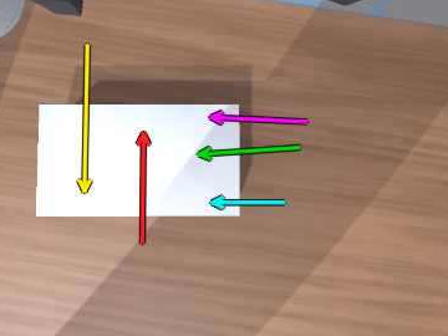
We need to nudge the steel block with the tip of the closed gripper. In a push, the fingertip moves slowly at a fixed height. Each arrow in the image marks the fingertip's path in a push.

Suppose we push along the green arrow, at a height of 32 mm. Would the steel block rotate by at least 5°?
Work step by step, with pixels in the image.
The push goes from [299, 147] to [199, 154].
In the image, it goes mostly left.
The center of mass is at [144, 159].
The push's line passes through the center of mass.
Pushing left, through the center of mass, slides it with almost no turn.
Answer: No
